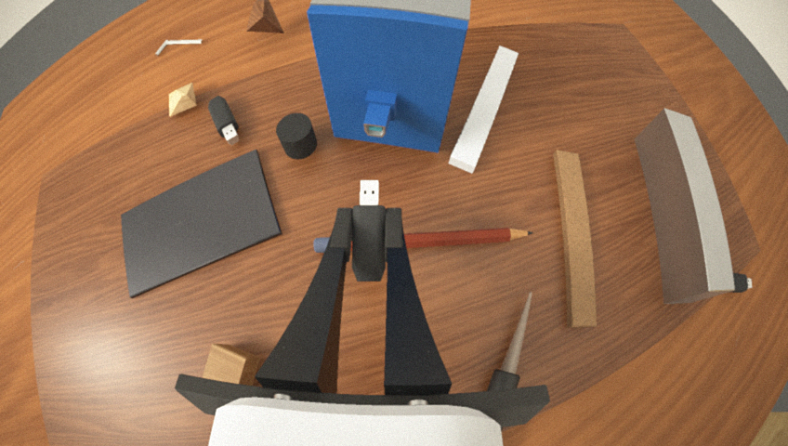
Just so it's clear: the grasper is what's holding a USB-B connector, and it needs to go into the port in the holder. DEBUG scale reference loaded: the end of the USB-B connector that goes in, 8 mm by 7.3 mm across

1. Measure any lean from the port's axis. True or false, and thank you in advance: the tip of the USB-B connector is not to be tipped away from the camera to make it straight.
False
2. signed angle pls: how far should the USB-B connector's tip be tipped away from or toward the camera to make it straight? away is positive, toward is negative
+11°
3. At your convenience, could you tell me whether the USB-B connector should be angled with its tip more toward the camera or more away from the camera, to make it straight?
Away
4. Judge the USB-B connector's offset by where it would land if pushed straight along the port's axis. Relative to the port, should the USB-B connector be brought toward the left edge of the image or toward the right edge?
It should be brought toward the left edge.
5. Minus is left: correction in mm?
-4 mm
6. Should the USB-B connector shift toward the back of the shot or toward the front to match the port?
Toward the front
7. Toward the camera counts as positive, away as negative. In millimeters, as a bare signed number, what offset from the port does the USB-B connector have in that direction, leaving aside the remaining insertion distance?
-2
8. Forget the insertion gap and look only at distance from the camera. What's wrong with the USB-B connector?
Too far from the camera.
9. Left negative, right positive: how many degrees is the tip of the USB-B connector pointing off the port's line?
-12°
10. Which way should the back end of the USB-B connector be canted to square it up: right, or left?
It should be canted left.
